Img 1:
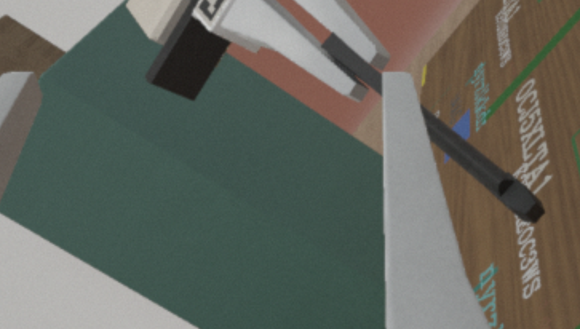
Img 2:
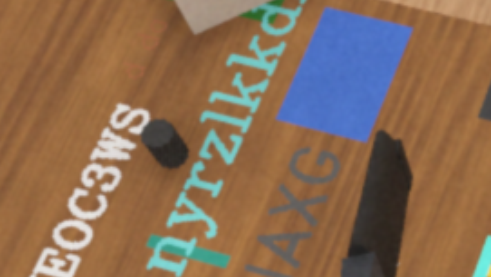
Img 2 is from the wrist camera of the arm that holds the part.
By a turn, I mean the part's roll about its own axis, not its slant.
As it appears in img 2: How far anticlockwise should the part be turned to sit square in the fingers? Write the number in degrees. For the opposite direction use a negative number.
-12
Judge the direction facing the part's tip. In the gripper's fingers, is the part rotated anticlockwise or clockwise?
Clockwise
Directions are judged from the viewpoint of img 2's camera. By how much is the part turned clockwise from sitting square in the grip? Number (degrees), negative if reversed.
-12
